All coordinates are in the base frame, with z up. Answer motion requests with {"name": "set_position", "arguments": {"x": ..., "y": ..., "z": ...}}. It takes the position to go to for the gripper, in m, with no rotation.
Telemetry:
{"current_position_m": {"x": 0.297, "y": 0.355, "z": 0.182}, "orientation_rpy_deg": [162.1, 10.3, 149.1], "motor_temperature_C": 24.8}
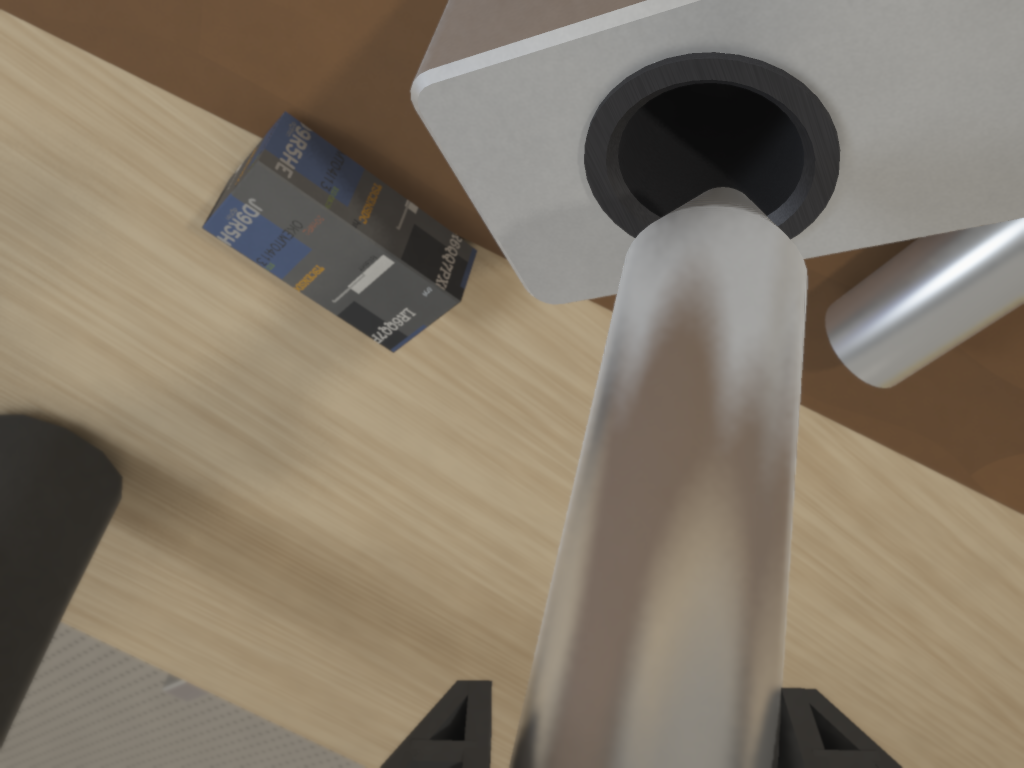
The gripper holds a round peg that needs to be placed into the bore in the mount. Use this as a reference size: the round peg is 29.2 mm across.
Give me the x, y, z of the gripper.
{"x": 0.297, "y": 0.355, "z": 0.182}
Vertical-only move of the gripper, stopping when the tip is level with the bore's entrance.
{"name": "set_position", "arguments": {"x": 0.297, "y": 0.355, "z": 0.166}}
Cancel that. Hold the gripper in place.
{"name": "set_position", "arguments": {"x": 0.297, "y": 0.355, "z": 0.182}}
